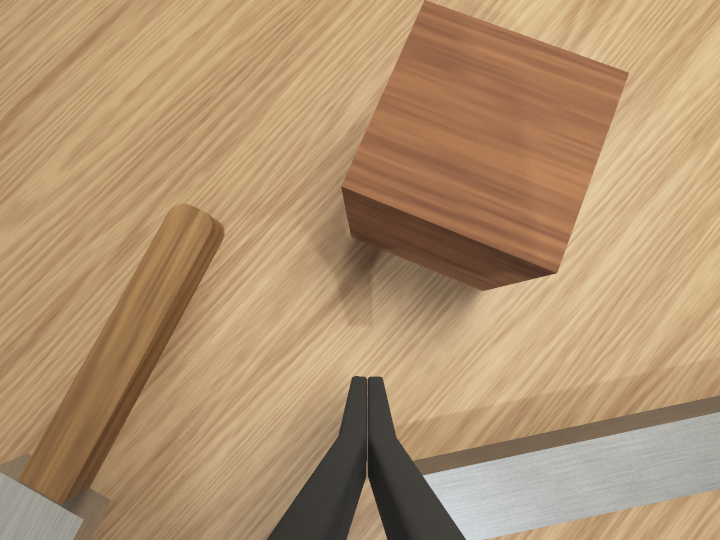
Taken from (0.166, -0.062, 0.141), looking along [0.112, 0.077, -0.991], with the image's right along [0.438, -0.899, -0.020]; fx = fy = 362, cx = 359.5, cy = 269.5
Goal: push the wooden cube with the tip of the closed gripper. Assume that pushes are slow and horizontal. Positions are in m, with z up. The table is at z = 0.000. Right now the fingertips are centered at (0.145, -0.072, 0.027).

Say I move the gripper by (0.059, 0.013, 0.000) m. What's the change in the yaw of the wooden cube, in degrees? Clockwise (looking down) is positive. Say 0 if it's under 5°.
13

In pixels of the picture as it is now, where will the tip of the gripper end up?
(411, 206)

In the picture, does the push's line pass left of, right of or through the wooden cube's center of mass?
Left of it
